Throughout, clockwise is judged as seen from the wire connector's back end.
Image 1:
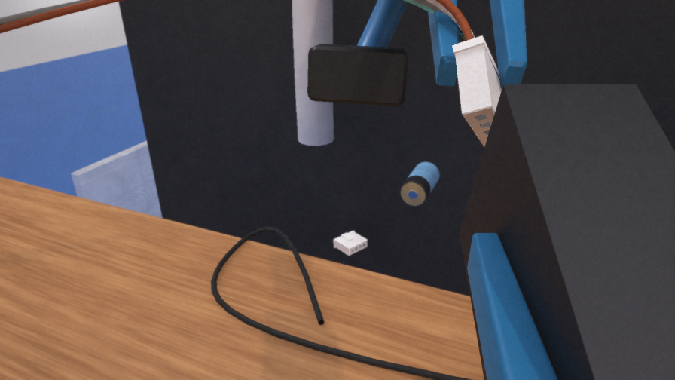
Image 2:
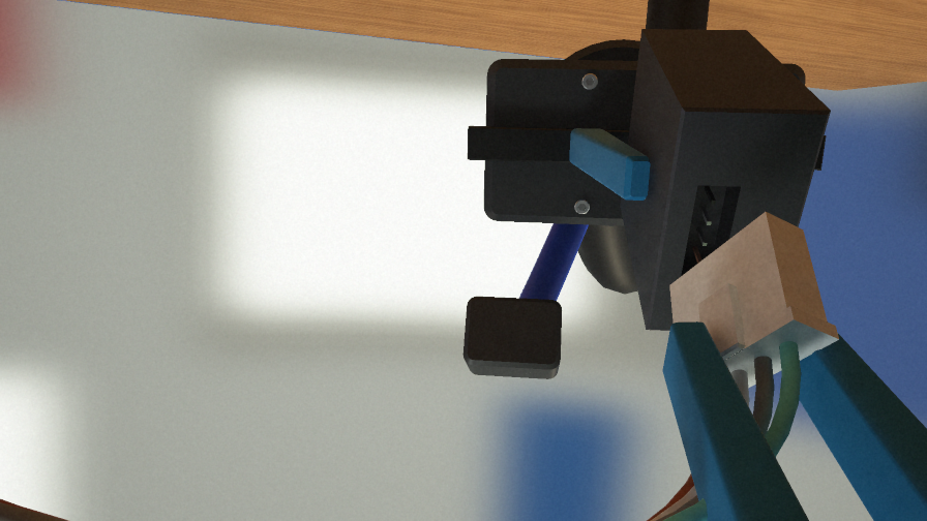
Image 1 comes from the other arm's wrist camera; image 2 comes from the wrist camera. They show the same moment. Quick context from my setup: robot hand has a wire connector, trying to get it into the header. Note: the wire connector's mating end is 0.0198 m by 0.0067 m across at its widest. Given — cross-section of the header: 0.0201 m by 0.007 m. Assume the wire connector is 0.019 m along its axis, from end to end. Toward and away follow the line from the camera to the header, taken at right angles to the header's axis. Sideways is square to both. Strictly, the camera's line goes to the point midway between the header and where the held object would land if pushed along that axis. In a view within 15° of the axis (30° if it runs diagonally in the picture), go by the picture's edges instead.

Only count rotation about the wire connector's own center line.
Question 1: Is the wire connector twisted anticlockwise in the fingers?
No
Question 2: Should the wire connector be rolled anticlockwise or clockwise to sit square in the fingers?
Anticlockwise
